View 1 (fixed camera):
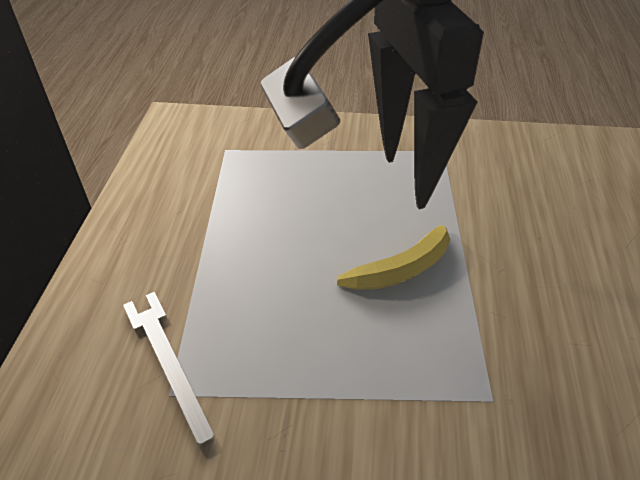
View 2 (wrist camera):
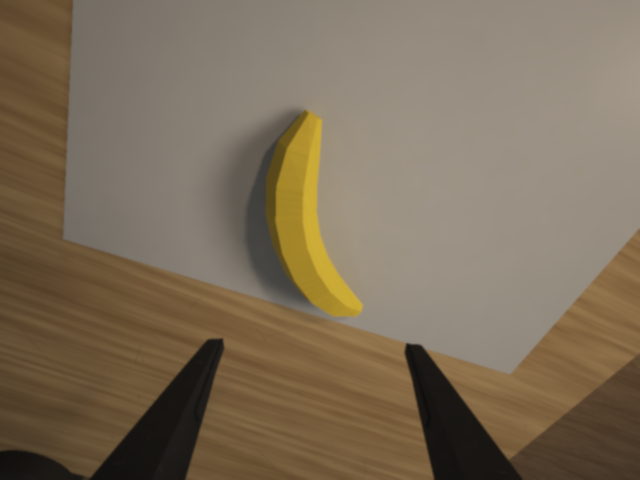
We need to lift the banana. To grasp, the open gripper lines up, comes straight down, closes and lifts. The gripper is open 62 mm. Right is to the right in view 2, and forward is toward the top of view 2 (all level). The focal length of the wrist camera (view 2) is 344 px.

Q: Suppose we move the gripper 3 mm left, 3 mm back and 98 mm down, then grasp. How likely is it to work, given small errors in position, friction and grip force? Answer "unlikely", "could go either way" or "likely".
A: could go either way
